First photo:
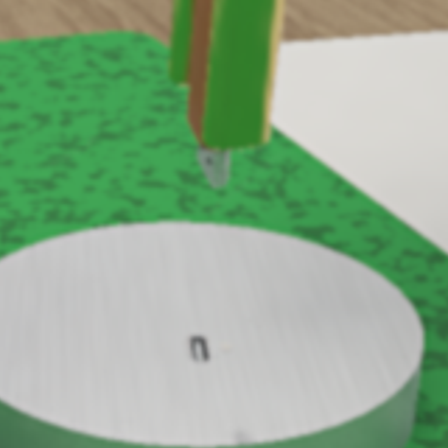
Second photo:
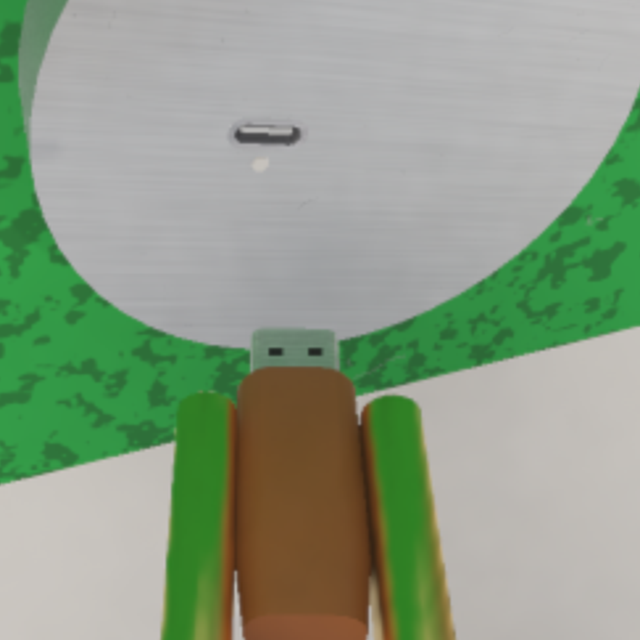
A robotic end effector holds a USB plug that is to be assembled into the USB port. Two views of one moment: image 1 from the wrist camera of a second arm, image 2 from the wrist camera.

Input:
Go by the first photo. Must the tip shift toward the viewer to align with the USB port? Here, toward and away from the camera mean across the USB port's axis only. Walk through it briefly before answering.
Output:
The first photo: tip at (212, 171), USB port at (199, 348)
The second photo: tip at (293, 335), USB port at (268, 134)
Let g be the gap along the axis, d the offset away from the first photo's camera, and s the offset to the right in the first photo
s ≈ 0.8 mm
In the first photo it looks 25.7 mm out along the axis: 0.88 g + 0.48 d = 25.7
In the second photo it looks -5.5 mm across the axis (right is positive): 0.76 d - 0.65 s = -5.5
Solving: g = 32.8 mm, d = -6.6 mm
Final answer: No
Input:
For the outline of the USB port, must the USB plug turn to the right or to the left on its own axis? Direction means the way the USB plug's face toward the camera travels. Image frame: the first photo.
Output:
Left
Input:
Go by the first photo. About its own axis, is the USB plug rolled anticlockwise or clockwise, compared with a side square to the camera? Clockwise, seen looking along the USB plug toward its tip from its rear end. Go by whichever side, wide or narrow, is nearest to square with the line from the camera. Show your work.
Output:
Across its tip, its midline runs from (203, 172) to (220, 170)
Square to the camera, that would run from (203, 170) to (220, 172)
So it's rolled about 21° anticlockwise
Final answer: Anticlockwise
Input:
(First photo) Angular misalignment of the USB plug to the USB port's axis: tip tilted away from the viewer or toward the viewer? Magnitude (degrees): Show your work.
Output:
If it were straight, the USB plug would be seen about 68° from end-on
It's seen about 54° from end-on
Its rear end leans 68 - 54 = 14° toward the viewer, so its tip points away from the viewer
Final answer: 14° away
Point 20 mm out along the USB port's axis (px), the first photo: (203, 234)
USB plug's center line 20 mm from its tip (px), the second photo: (300, 511)
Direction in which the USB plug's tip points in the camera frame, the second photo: [0.03, -0.70, 0.71]
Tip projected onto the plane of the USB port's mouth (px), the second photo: (216, 132)
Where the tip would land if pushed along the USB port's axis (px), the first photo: (204, 369)
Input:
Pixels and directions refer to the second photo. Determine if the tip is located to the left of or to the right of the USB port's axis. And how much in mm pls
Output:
5.6 mm left
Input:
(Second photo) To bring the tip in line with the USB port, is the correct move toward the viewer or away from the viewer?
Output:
Away
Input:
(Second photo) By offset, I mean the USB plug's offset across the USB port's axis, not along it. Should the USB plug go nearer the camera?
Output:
No
